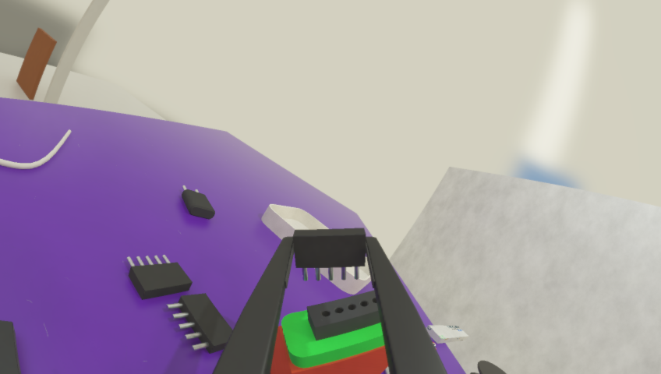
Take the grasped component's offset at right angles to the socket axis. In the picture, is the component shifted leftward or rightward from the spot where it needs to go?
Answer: It's shifted leftward.

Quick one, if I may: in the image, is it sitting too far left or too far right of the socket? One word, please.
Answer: left

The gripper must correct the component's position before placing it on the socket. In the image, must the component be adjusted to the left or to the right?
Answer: To the right

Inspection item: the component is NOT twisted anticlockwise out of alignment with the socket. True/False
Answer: True

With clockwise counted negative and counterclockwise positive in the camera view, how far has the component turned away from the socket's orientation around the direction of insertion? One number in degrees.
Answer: -18°

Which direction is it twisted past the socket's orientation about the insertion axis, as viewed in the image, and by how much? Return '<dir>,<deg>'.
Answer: clockwise,18

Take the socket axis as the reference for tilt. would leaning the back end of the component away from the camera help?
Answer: no

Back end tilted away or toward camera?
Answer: away

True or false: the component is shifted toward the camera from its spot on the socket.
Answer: False

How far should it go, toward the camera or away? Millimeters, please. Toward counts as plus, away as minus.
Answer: +16 mm

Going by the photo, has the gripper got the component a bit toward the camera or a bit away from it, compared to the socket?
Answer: A bit away from the camera, 16 mm.
